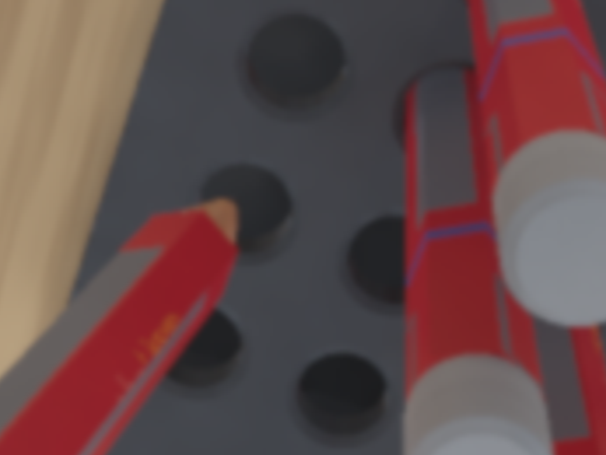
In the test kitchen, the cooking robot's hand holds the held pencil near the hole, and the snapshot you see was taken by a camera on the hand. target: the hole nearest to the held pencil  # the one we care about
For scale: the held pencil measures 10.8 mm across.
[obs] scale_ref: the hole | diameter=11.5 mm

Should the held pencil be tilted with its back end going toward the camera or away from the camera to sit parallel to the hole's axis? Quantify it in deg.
away, 1°

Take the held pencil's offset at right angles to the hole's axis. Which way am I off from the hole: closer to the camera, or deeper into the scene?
Closer to the camera.

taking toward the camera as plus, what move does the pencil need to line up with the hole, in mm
-5 mm
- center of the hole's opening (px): [243, 212]
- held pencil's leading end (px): [233, 201]
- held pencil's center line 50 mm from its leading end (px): [97, 363]
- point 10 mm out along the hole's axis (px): [236, 242]
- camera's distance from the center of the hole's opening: 22.5 cm
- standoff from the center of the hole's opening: 11 mm
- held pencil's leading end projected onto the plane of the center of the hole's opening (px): [241, 169]
